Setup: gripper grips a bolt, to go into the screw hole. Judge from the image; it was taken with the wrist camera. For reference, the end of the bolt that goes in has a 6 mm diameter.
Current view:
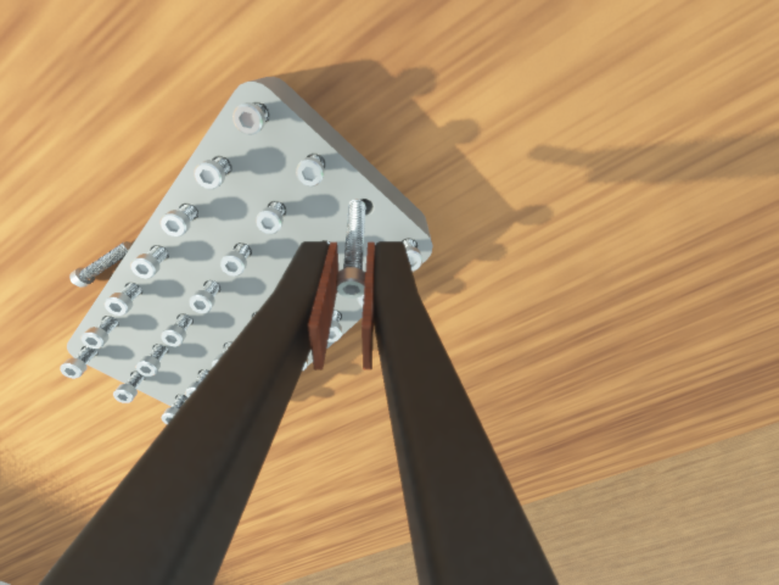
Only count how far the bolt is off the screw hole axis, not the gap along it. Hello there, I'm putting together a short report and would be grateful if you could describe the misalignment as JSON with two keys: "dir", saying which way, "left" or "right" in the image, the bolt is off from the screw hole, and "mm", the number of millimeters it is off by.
{"dir": "left", "mm": 3}

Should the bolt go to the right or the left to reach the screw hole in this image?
The right

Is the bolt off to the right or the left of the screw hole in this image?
The left

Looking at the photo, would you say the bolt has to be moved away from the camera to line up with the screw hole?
Yes

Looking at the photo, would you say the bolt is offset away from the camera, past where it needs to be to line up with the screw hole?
No

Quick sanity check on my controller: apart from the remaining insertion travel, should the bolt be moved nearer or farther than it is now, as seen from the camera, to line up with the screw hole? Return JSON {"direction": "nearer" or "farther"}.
{"direction": "farther"}

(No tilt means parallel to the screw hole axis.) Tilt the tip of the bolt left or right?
Right

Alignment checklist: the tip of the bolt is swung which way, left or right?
left

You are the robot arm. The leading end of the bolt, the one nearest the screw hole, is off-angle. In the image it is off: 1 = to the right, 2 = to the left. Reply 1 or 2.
2

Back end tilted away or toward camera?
away

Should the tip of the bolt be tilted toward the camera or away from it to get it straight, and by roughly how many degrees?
Away from the camera, 20.2°

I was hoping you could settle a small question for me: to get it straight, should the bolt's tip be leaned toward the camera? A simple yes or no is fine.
No
